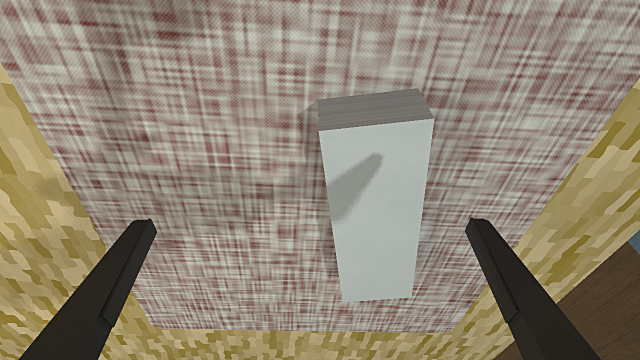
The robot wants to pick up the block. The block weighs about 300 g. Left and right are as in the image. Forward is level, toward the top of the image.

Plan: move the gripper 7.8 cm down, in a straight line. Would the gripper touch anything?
Yes
